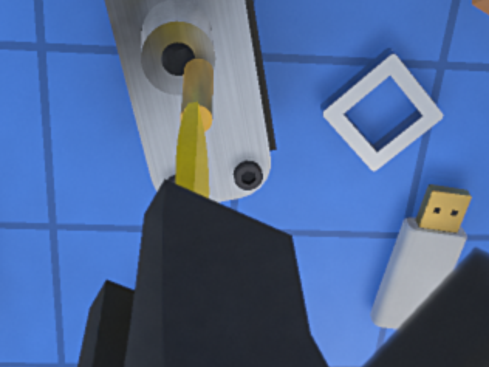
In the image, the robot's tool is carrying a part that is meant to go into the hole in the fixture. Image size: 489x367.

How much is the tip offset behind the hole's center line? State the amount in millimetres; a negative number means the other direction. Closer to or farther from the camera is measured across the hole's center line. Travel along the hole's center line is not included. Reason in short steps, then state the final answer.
Tip at (198, 71), hole at (178, 59)
Gap along the axis ≈ 0.7 mm
Pushed straight in, it lands at (198, 70)
Its miss has a component of 12.4 px away from the viewer
Scale that way ≈ 5.34 px/mm
Offset = 12.4 / 5.34 = 2.3 mm
So: +2.3

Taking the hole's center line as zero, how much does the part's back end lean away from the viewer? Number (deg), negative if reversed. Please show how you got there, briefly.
Tip at (198, 71)
30 mm back along its center line: (193, 161)
If it were straight, that would be at (206, 140)
The difference has a component of 20.8 px away from the viewer
At about 5.86 px/mm, that's 20.8 / 5.86 = 3.5 mm
Its back end leans asin(3.5 / 30) = 7° that way, so its tip points toward the viewer
So: +7
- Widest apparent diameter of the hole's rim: 34 px
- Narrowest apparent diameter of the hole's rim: 33 px
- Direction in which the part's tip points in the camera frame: [0.00, -0.69, 0.72]
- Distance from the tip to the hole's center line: 4.3 mm
